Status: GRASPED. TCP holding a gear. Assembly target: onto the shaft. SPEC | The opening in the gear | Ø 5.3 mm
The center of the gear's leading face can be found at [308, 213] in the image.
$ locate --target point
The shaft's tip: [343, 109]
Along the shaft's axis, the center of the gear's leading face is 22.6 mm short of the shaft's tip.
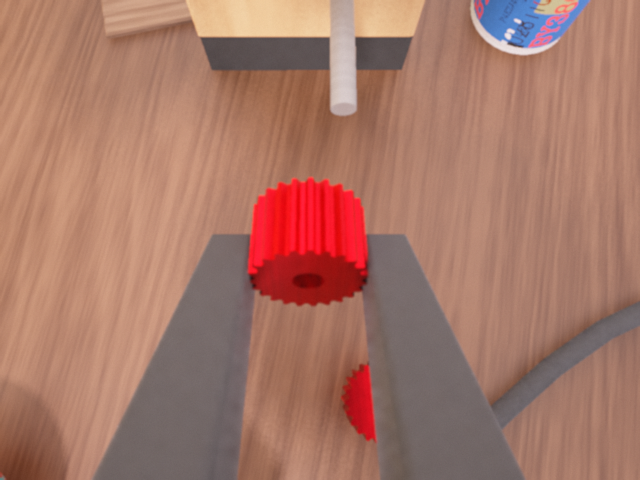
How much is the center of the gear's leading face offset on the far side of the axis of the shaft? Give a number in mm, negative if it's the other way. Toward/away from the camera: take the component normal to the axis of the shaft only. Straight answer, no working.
-5
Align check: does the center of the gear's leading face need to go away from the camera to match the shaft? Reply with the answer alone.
Yes
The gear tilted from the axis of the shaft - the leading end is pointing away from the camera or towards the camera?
Away
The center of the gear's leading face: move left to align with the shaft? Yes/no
No
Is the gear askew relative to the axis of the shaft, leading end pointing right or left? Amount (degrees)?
Left, 1°
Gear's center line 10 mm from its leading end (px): [308, 263]
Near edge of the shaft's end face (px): [344, 102]
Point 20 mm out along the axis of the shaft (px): [345, 207]
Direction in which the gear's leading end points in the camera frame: [0.00, -0.84, 0.54]
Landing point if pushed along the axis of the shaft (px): [308, 95]
